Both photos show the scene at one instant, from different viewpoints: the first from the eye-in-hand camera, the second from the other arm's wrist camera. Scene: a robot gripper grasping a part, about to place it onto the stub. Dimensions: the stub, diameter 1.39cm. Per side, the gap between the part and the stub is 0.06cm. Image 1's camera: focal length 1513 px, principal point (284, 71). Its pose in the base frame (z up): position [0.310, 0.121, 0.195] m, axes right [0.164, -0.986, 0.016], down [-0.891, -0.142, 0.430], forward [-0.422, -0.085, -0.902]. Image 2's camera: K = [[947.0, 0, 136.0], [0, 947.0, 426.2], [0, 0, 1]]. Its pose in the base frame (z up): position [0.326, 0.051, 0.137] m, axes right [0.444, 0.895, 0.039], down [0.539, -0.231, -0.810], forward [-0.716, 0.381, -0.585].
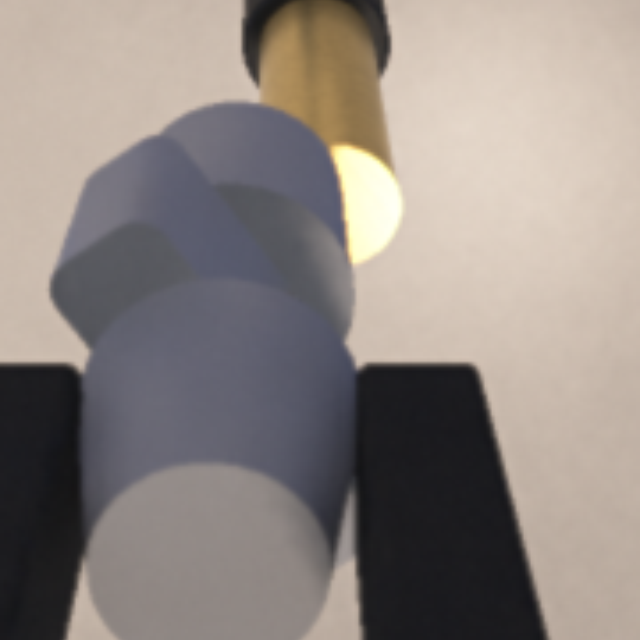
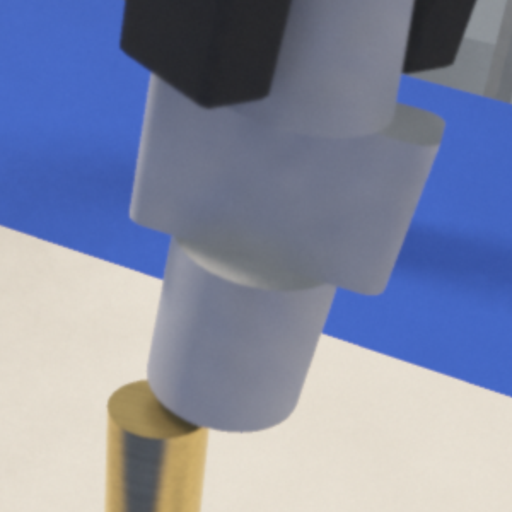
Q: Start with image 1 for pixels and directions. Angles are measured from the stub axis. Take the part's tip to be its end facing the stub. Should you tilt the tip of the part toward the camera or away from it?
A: toward
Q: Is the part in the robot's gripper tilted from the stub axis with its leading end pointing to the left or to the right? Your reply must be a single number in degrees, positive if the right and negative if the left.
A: 1
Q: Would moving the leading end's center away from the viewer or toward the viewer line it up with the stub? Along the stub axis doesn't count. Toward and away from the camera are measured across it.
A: Away
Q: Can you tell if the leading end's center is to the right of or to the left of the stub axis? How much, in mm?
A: Left, 9.0 mm
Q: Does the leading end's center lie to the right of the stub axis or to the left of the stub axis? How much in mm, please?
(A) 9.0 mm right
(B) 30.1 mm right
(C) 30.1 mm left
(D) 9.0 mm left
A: D
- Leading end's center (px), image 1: (237, 202)
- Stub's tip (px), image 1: (330, 207)
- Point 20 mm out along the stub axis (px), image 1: (339, 325)
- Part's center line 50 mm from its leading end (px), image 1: (215, 485)
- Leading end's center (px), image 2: (222, 381)
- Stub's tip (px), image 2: (159, 407)
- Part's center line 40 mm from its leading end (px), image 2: (297, 94)
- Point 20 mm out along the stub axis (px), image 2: (168, 270)
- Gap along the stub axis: 2.0 mm
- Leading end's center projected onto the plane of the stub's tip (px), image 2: (221, 393)
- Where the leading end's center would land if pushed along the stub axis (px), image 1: (238, 191)
